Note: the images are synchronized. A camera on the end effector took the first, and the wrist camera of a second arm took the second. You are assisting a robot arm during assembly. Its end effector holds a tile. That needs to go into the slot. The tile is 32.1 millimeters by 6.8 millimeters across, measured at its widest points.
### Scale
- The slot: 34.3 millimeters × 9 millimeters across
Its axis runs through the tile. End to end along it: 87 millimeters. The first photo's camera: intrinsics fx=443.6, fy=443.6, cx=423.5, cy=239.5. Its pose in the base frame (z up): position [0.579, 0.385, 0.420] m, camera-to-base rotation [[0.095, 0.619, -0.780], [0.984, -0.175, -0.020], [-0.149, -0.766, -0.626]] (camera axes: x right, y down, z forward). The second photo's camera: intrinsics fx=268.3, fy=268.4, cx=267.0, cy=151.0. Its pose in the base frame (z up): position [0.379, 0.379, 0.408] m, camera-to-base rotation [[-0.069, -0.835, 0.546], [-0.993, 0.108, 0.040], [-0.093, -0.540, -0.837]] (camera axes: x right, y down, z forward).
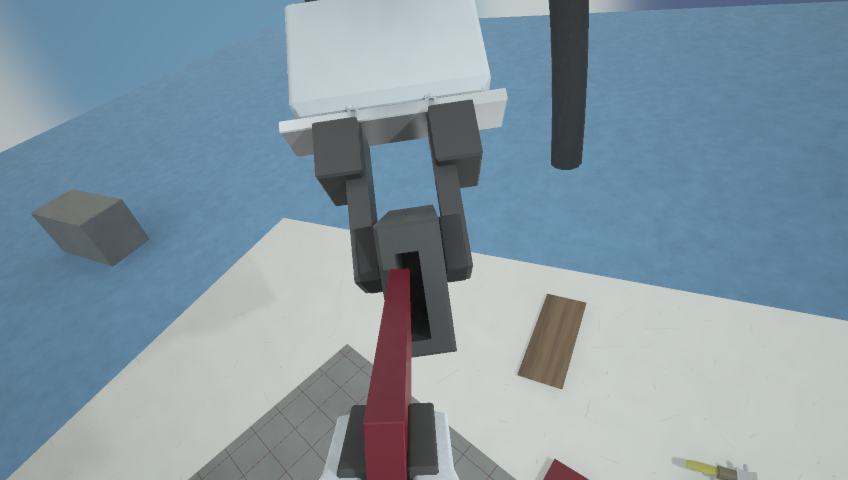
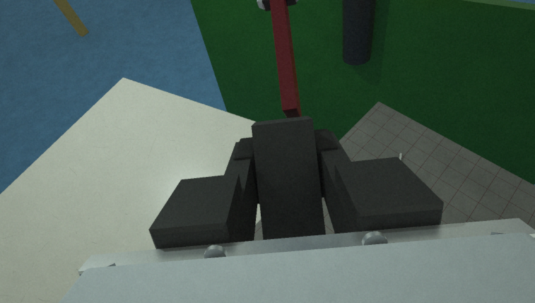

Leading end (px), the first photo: (401, 310)
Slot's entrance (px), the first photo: (413, 297)
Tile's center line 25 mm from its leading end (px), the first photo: (398, 341)
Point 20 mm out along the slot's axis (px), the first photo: (412, 313)
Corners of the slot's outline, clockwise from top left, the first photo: (394, 254), (418, 250), (431, 339), (408, 342)
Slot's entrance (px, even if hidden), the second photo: (285, 126)
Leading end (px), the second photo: (293, 117)
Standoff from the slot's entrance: 0.44 cm
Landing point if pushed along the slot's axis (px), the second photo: (294, 126)
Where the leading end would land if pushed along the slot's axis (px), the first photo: (401, 307)
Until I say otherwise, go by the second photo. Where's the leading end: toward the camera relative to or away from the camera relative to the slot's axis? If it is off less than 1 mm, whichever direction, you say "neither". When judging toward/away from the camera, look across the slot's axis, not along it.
Away
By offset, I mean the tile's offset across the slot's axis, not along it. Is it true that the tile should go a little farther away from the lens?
No
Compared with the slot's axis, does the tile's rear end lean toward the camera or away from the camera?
Away
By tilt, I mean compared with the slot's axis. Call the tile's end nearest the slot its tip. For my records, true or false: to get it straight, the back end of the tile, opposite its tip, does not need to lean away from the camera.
True
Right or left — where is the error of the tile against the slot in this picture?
Right
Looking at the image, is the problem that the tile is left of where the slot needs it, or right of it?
It's right of it.
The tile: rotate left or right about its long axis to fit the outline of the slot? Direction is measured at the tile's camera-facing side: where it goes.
Right
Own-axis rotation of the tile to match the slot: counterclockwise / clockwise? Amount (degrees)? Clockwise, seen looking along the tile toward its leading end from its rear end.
6.9 degrees counterclockwise
